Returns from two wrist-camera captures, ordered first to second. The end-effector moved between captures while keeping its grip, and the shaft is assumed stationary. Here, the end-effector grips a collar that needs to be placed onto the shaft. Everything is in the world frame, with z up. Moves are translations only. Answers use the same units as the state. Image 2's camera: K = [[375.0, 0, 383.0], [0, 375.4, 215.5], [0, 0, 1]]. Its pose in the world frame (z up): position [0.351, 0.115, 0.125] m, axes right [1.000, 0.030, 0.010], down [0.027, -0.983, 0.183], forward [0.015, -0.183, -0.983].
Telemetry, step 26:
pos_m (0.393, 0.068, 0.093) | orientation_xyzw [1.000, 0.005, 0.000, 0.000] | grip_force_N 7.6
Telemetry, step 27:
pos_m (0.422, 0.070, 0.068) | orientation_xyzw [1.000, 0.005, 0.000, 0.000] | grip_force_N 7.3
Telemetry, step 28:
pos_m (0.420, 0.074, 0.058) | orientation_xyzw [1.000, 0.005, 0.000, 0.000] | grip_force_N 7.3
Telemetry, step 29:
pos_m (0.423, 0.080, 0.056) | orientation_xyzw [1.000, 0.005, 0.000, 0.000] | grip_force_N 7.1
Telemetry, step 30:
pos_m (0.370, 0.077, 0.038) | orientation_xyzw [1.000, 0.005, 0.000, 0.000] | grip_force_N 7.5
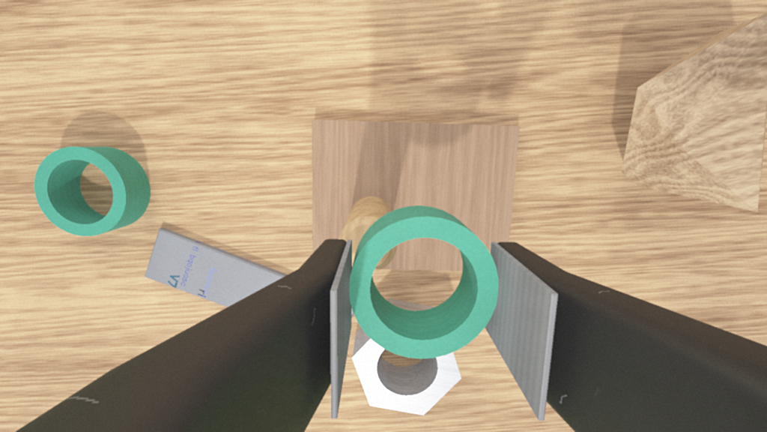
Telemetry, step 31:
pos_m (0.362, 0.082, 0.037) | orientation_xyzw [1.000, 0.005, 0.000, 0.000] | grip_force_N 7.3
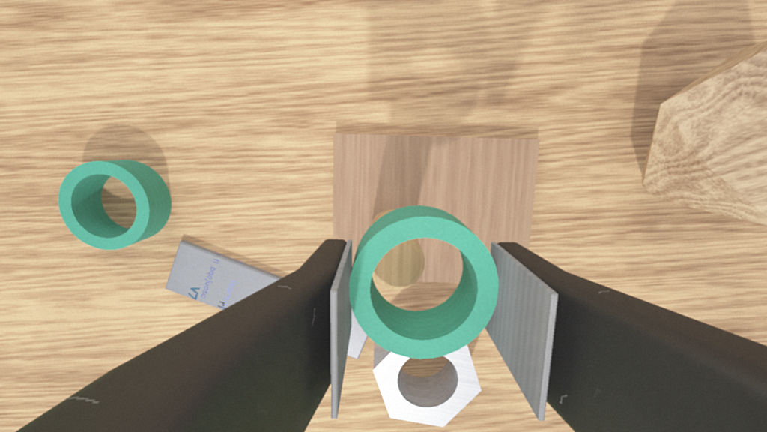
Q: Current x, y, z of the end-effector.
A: (0.362, 0.082, 0.037)
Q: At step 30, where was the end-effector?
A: (0.370, 0.077, 0.038)
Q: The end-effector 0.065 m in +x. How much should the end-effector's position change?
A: (0.065, 0.000, 0.000)
